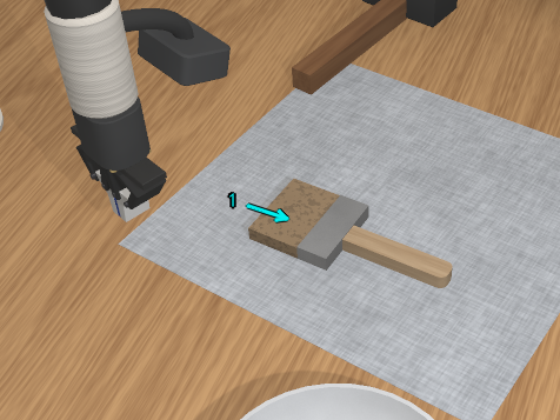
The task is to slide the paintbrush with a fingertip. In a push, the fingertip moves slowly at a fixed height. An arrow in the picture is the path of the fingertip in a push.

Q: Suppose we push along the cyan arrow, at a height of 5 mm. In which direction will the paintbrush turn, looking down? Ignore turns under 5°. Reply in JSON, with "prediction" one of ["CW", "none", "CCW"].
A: {"prediction": "none"}

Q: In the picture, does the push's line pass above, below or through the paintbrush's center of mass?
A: Through it

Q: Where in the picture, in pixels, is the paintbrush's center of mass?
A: [336, 232]

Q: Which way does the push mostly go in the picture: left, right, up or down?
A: right
